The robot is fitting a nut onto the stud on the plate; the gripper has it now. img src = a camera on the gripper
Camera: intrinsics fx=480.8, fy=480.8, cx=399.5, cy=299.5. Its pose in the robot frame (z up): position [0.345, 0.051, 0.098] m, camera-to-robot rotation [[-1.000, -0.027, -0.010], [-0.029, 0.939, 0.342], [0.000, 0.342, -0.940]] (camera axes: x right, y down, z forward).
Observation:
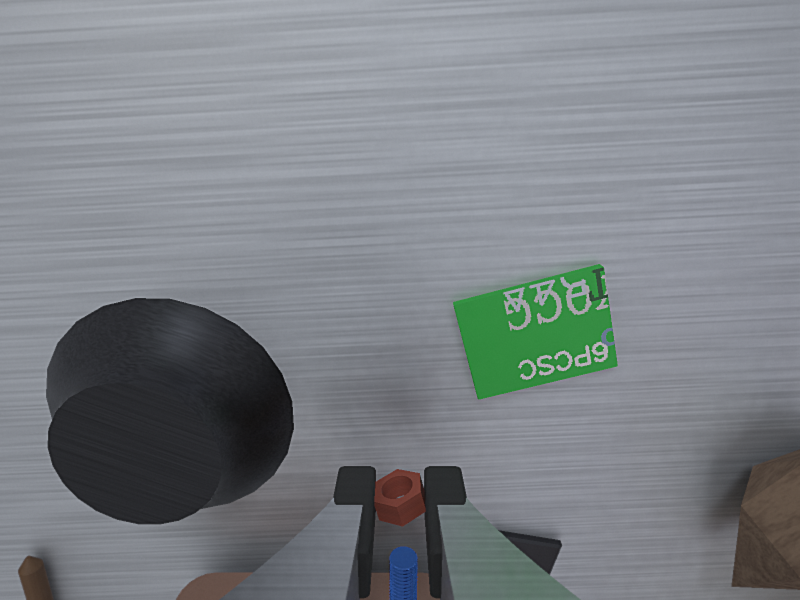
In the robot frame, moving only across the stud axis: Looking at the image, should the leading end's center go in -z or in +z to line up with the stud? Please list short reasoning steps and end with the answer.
Move right ≈ 0.1 mm, along [-1.00, -0.03, 0.01]
Move away from the camera ≈ -2.5 mm, along [-0.01, 0.00, -1.00]
z: 0.1 × 0.01 + -2.5 × -1.0 = 2.5 mm
Final answer: +z
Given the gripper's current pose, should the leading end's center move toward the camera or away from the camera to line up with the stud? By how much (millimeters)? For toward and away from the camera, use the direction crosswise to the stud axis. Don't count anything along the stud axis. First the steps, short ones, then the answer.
Leading end at [402, 506], stud at [403, 557]
Gap along the axis ≈ 10.8 mm
Pushed straight on, it lands at [402, 547]
Its miss has a component of 9.8 px away from the camera
Scale that way ≈ 3.98 px/mm
Offset = 9.8 / 3.98 = 2.5 mm
Final answer: toward, 2.5 mm
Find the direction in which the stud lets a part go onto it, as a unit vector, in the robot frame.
[-0.03, 1.00, 0.00]
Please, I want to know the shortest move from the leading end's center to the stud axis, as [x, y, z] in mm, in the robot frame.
[-0.1, 0.0, 2.5]
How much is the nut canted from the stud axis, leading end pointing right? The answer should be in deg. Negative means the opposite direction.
14
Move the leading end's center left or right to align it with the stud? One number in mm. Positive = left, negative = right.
-0.1
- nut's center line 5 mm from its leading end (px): [397, 487]
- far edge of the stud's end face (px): [403, 545]
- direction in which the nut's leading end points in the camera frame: [0.24, 0.92, 0.31]
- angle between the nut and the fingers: 87°
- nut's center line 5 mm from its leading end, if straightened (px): [403, 487]
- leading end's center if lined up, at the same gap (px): [403, 516]
